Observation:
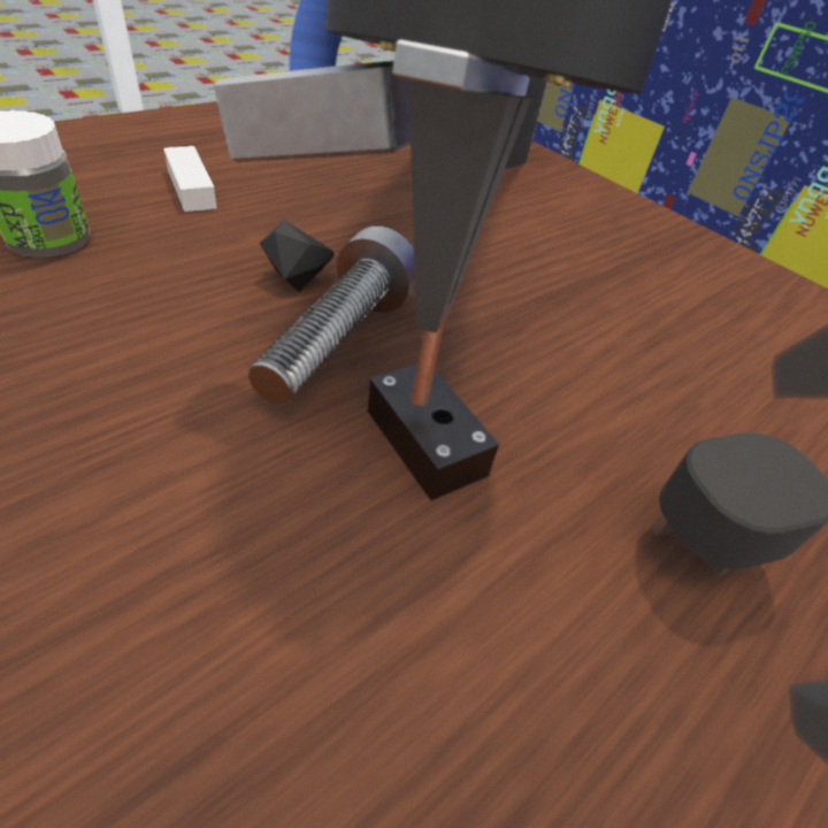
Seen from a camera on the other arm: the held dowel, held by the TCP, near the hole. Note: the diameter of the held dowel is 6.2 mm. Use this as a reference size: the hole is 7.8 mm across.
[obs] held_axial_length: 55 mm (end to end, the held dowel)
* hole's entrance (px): (442,416)
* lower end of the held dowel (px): (418,402)
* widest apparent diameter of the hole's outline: 21 px
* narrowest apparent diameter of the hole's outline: 15 px
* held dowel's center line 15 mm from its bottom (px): (426,365)
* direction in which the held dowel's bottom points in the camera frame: [-0.17, 0.84, 0.51]
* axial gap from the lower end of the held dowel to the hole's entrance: 6.1 mm
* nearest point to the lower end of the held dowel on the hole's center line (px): (445,404)
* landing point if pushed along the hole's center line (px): (416,413)
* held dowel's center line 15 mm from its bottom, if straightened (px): (424,371)
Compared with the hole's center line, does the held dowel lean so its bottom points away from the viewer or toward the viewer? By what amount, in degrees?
14.4° toward
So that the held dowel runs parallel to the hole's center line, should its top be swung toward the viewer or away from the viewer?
toward
